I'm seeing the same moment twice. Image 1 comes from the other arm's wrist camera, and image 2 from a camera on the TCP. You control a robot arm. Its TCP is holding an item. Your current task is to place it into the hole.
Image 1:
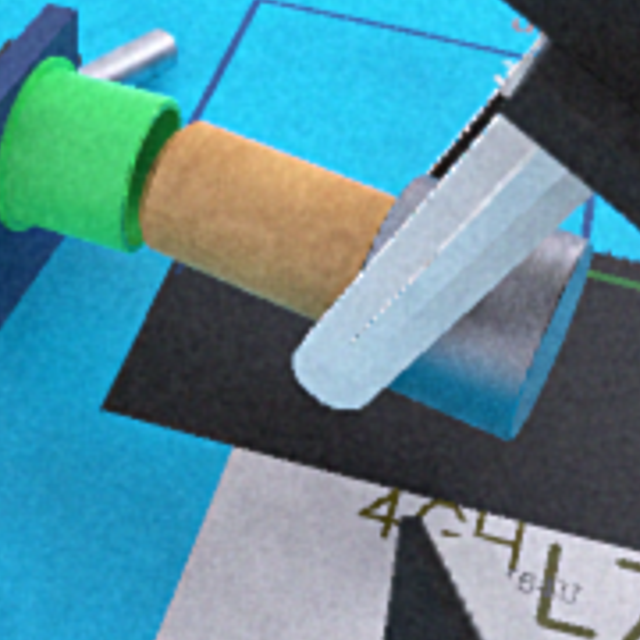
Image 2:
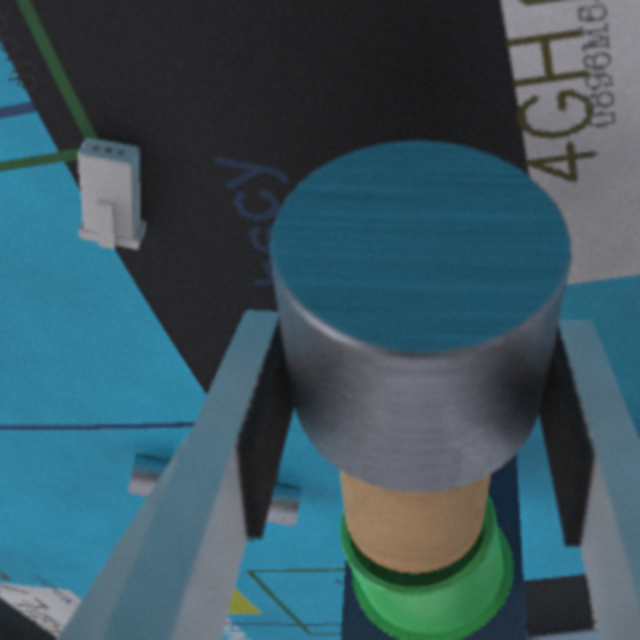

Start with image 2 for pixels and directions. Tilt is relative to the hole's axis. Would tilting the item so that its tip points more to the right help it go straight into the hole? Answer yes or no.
yes
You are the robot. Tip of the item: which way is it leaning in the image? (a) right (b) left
b
